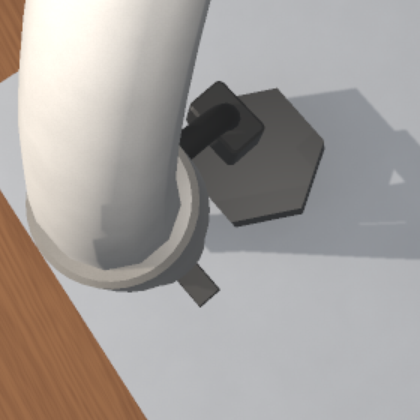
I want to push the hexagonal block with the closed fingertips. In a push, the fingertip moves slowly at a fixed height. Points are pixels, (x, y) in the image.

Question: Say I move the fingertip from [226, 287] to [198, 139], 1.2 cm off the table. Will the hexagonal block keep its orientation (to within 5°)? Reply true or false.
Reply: false
